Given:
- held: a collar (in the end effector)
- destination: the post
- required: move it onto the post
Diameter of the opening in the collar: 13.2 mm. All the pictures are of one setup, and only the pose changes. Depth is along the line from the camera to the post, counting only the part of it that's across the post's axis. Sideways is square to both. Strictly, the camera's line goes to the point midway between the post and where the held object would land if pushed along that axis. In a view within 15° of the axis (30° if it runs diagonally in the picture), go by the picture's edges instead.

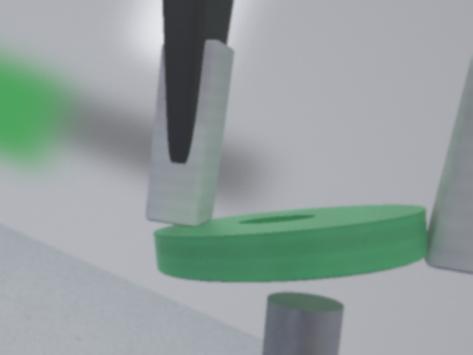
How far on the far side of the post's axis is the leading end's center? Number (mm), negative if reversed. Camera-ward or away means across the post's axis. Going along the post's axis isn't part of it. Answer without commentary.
+1
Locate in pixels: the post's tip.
[304, 301]

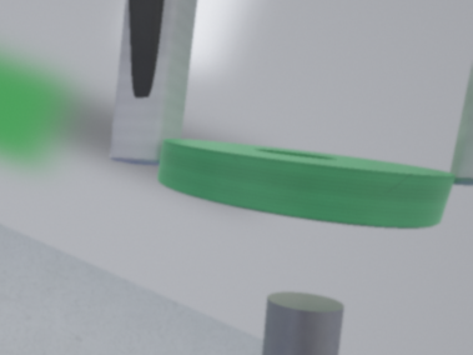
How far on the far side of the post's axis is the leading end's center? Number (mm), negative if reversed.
-2
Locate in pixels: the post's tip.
[304, 301]

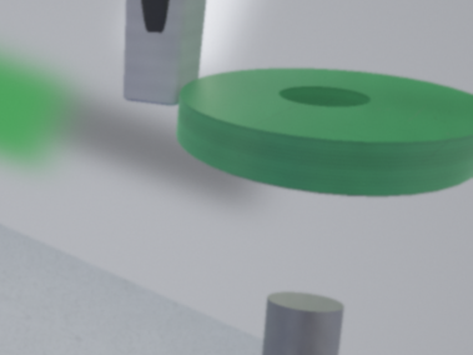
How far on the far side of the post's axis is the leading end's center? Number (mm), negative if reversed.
-4
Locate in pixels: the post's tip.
[304, 301]

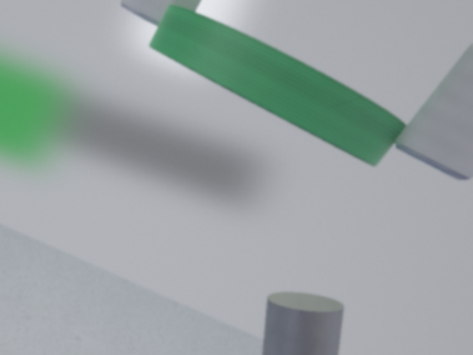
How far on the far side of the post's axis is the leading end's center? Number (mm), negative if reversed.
+2
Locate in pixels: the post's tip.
[304, 301]
